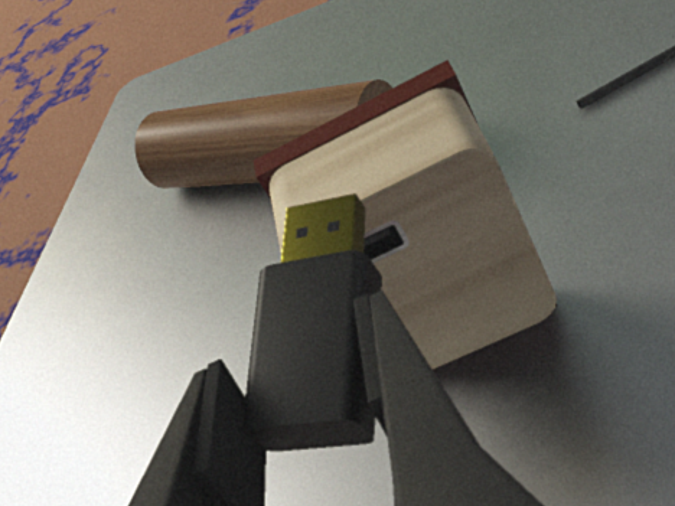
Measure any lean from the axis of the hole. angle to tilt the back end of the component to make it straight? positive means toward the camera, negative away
+18°

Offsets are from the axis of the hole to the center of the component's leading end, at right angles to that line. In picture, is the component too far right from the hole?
No

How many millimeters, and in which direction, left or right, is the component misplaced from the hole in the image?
4.7 mm, left

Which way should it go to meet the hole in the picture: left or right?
Right

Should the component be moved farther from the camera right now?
Yes

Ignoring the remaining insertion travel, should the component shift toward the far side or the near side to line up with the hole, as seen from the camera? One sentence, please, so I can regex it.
It should shift toward the far side.

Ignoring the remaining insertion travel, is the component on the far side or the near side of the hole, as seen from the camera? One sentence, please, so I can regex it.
It is on the near side.

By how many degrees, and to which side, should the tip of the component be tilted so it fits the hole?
16° to the left
